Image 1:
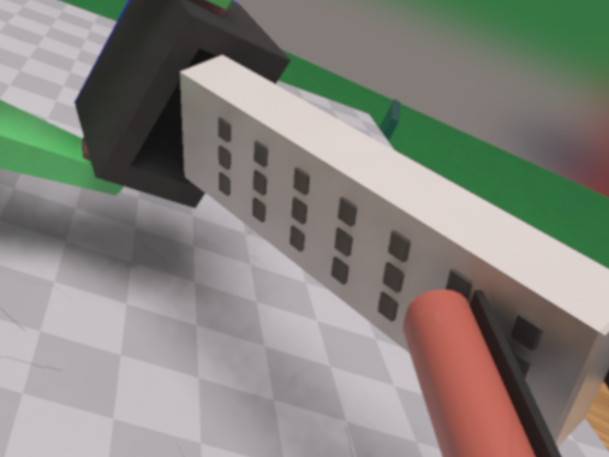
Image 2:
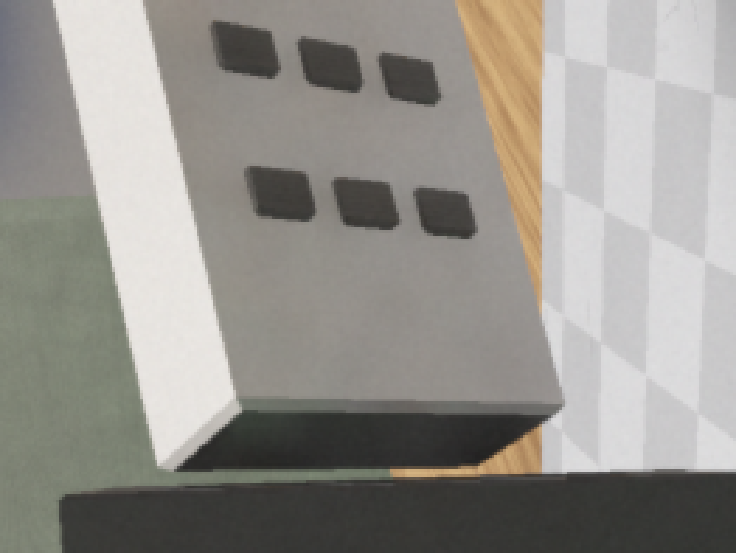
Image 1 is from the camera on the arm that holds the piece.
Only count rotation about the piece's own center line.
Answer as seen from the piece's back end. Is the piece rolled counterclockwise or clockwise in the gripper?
Counterclockwise
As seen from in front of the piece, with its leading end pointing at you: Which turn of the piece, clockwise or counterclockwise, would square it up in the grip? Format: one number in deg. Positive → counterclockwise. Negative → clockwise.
3
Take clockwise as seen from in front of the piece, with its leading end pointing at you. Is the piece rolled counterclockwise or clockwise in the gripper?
Clockwise
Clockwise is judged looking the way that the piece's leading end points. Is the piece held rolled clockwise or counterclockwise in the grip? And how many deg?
Counterclockwise, 3°
